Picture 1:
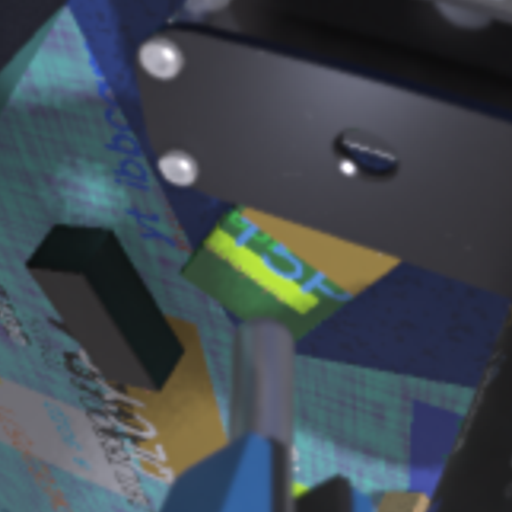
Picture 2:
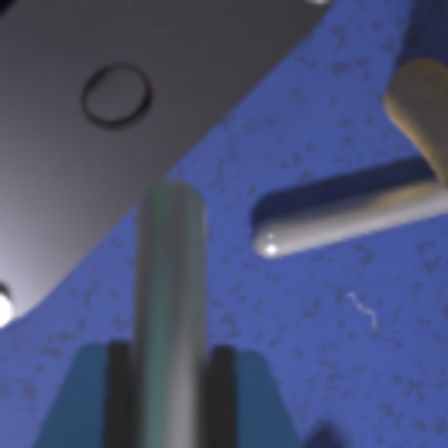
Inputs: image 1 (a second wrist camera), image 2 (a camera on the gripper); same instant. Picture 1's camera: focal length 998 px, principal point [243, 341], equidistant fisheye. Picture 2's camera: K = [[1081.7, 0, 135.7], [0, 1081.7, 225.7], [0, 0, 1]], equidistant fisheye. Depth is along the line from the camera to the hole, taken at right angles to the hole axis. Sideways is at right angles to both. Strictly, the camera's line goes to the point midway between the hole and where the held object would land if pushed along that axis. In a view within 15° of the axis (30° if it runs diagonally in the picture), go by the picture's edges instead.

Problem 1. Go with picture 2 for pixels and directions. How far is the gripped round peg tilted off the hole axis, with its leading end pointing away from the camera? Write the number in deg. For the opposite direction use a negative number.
-14
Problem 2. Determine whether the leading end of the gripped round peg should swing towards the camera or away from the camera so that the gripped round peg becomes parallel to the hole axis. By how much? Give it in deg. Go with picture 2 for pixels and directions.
away, 14 degrees
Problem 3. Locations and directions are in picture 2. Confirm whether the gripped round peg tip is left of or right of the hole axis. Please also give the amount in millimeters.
right, 0.7 mm
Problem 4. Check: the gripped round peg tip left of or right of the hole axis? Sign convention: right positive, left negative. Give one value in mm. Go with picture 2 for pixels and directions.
0.7
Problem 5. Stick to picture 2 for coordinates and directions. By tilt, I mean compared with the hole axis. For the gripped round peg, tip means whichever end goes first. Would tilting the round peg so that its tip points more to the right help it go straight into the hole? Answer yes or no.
no
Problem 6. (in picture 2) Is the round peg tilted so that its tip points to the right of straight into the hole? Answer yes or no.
yes
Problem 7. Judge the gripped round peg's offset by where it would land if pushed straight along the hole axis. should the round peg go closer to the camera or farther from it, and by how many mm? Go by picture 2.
farther from the camera, 1.3 mm
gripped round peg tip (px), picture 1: [263, 324]
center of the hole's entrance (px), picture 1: [365, 156]
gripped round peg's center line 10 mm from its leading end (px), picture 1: [262, 389]
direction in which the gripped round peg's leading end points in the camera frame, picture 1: [0.03, -0.77, 0.64]
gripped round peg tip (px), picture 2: [171, 186]
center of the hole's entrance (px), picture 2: [117, 97]
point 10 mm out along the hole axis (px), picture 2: [132, 126]
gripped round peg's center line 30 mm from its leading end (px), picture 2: [168, 425]
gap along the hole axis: 30.4 mm
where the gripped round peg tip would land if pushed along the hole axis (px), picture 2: [117, 87]
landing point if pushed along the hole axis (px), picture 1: [358, 159]
